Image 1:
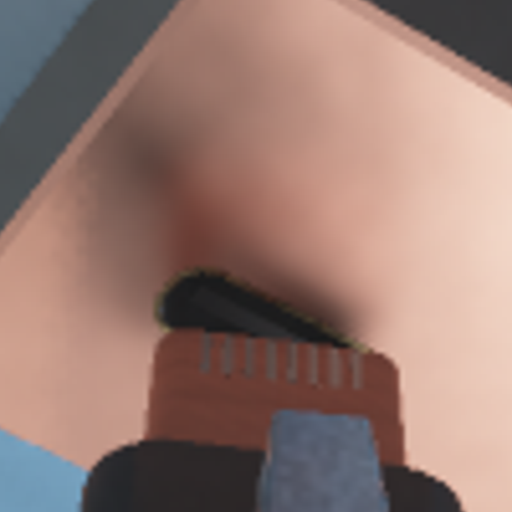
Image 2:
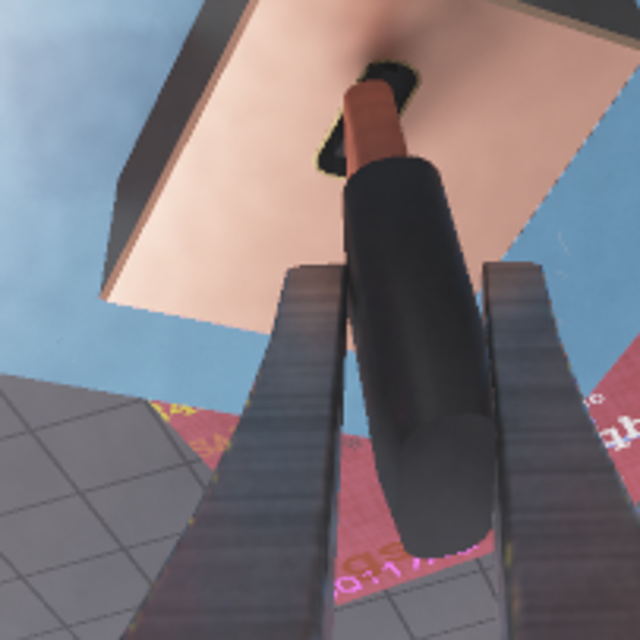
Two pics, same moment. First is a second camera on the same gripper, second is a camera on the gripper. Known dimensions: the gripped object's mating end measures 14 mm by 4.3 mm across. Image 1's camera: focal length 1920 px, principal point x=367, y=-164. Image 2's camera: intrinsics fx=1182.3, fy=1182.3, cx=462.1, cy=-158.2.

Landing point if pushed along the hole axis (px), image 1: x=276, y=343
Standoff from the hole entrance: 2.2 mm
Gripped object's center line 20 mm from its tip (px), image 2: x=410, y=322
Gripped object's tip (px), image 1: x=276, y=369
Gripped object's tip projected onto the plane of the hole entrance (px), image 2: x=367, y=121
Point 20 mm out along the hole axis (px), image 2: x=381, y=304
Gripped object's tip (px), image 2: x=368, y=138
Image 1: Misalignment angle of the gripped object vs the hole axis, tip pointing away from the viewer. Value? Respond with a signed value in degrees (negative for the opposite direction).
6
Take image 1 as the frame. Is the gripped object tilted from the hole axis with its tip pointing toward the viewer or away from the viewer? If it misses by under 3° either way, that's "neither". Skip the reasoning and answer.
Away
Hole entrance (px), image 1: x=275, y=345
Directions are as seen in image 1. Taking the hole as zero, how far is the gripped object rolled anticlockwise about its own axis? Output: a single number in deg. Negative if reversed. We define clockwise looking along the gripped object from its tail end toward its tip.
26
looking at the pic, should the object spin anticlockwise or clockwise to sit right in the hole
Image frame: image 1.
clockwise
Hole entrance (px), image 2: x=365, y=121
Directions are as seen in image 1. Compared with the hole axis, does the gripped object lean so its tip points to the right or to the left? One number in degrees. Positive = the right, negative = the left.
0
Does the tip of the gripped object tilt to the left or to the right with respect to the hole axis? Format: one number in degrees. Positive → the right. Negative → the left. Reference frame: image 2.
-6
